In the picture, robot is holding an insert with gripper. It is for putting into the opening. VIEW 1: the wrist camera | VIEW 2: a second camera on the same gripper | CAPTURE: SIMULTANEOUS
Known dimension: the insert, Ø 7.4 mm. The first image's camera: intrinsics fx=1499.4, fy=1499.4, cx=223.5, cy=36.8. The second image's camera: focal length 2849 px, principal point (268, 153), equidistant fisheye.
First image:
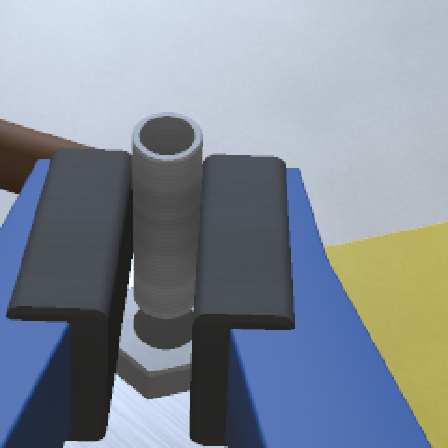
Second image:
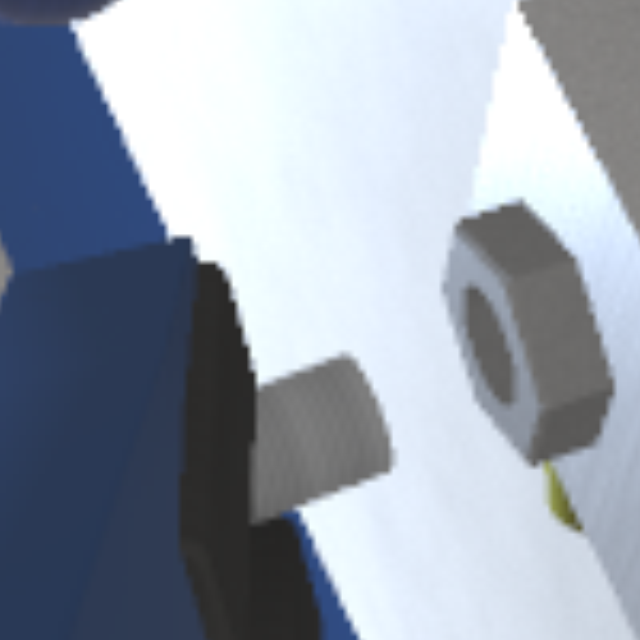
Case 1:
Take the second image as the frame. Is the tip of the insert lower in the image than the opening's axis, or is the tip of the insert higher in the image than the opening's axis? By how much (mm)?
Lower, 1.4 mm

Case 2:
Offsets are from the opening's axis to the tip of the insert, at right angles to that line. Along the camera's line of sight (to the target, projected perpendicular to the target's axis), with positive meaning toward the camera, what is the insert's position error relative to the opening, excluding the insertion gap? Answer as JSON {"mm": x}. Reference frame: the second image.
{"mm": 2.7}

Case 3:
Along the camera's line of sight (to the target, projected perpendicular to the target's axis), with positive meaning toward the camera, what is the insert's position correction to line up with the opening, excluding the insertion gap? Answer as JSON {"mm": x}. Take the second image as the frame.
{"mm": -2.7}

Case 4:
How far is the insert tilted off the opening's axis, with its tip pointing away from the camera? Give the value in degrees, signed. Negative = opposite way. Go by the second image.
0
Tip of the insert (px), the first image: (166, 293)
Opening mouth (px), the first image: (165, 323)
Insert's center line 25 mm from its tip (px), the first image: (167, 135)
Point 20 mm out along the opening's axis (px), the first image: (172, 207)
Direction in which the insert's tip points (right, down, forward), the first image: [-0.03, 0.76, 0.65]
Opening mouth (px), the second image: (489, 346)
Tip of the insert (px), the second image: (366, 412)
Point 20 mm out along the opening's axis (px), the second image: (176, 451)
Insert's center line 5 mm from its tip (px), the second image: (287, 442)
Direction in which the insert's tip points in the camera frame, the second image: [0.92, -0.33, 0.24]
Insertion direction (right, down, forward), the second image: [0.93, -0.29, 0.23]
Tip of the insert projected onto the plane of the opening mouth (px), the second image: (509, 363)
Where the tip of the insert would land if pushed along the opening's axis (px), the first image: (163, 344)
